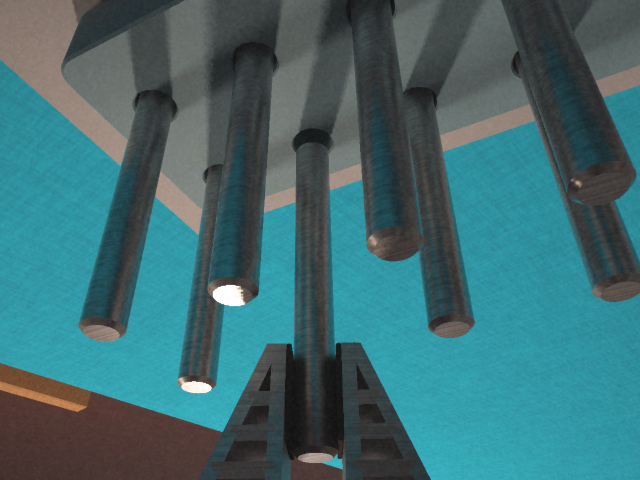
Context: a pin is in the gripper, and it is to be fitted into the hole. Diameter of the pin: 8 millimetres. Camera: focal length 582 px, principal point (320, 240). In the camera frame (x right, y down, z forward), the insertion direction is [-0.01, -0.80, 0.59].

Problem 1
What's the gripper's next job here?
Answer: It's lined up and straight, so slide it straight in.

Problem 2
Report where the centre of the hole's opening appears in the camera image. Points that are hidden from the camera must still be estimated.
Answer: (312, 143)

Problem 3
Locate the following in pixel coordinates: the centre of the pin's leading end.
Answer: (312, 151)

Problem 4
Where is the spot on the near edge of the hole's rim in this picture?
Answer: (312, 129)

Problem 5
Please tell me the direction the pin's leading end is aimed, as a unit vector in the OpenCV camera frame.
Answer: [-0.01, -0.81, 0.59]

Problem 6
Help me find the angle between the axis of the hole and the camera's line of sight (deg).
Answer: 44

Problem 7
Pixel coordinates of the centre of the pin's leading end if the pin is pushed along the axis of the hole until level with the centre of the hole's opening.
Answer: (312, 144)
